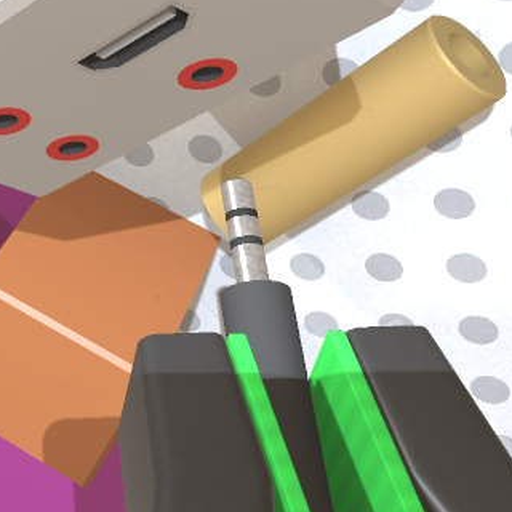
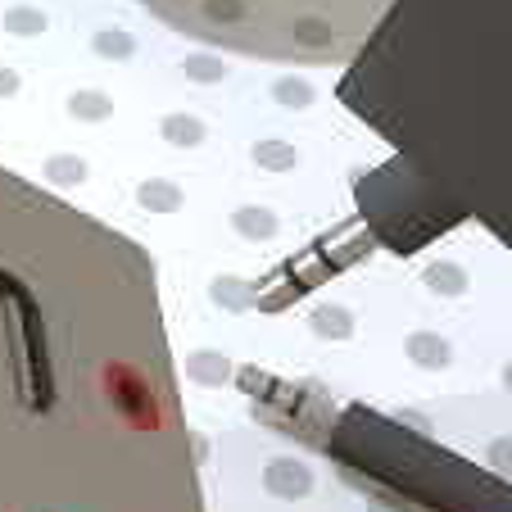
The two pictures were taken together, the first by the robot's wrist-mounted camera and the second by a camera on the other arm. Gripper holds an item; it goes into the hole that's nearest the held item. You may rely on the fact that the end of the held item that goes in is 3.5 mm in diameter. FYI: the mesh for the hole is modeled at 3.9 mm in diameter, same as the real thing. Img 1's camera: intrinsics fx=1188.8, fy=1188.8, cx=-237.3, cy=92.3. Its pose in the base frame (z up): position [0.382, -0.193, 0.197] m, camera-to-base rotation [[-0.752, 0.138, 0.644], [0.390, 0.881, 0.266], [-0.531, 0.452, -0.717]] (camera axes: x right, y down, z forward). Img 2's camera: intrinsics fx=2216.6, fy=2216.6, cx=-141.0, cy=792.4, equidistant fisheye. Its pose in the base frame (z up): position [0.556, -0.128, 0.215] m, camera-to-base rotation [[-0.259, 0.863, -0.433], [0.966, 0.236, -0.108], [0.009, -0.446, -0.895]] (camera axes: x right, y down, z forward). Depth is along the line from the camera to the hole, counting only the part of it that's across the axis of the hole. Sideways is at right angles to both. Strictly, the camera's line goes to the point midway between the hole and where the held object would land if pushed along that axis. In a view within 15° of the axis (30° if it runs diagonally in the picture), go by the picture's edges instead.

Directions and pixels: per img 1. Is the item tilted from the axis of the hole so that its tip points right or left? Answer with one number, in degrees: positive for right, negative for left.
3
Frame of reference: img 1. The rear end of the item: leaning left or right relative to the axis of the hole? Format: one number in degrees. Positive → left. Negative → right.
3
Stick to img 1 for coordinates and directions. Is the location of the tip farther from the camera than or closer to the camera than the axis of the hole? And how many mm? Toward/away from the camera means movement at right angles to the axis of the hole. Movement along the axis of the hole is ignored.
closer, 0.6 mm
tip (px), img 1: (235, 182)
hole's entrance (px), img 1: (207, 74)
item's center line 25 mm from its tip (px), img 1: (271, 388)
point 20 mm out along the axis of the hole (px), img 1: (242, 217)
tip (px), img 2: (260, 301)
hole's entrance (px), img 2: (131, 396)
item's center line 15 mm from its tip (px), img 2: (393, 212)
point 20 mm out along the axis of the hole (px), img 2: (303, 281)
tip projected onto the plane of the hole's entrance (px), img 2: (127, 390)
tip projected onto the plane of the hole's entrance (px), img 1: (208, 71)
